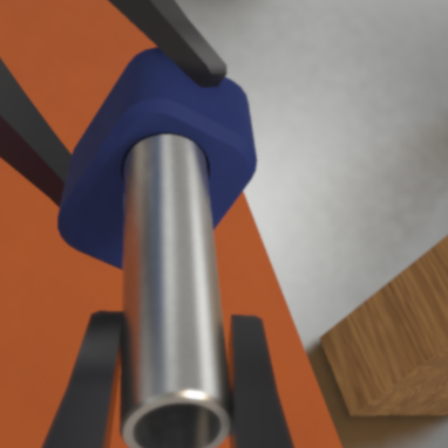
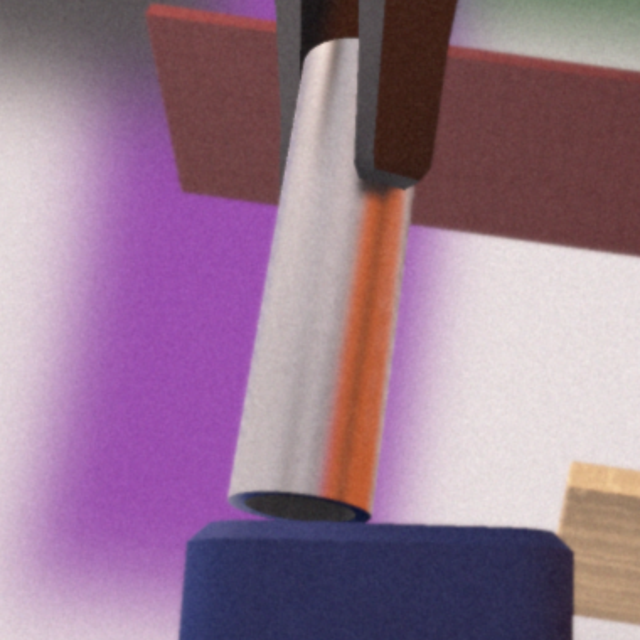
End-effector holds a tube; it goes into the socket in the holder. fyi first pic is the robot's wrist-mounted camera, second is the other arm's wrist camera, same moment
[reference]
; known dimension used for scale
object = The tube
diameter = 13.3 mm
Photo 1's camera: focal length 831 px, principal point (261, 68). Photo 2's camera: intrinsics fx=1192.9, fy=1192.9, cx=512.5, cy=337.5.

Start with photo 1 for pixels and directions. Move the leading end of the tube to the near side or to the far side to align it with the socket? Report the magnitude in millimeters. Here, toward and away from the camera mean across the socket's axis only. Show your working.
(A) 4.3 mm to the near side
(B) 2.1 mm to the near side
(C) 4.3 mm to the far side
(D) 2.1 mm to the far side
Photo 1: tip at (165, 166), socket at (165, 170)
Photo 2: tip at (300, 509), socket at (319, 532)
Let g be the gap along the axis, d the offset away from photo 1's camera, and s the offset to the right in photo 1
s ≈ 0.0 mm
In photo 1 it looks -0.7 mm out along the axis: 0.55 g + 0.84 d = -0.7
In photo 2 it looks 2.0 mm out along the axis: 0.99 g - 0.04 d - 0.09 s = 2.0
Solving: g = 1.9 mm, d = -2.1 mm
So: D

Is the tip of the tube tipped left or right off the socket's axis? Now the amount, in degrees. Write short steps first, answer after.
Tip at (165, 166)
30 mm back along its center line: (171, 309)
If it were straight, that would be at (161, 290)
The difference has a component of 11.1 px right
At about 7.55 px/mm, that's 11.1 / 7.55 = 1.5 mm
Its rear end leans asin(1.5 / 30) = 3° that way, so its tip points left
So: left, 3°

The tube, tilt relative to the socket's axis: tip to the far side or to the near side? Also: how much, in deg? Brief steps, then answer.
If it were straight, the tube would be seen about 33° from end-on
It's seen about 40° from end-on
Its rear end leans 40 - 33 = 7° to the far side, so its tip points to the near side
So: near side, 7°
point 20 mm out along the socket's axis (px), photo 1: (163, 246)
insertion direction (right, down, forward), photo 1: [-0.08, -0.44, 0.89]
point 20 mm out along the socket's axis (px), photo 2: (331, 326)
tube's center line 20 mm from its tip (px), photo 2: (330, 311)
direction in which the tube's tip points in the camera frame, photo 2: [-0.08, 0.93, -0.36]
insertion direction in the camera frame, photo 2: [-0.02, 0.96, -0.26]
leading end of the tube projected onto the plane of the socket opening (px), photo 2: (298, 530)
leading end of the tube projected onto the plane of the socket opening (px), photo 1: (165, 160)
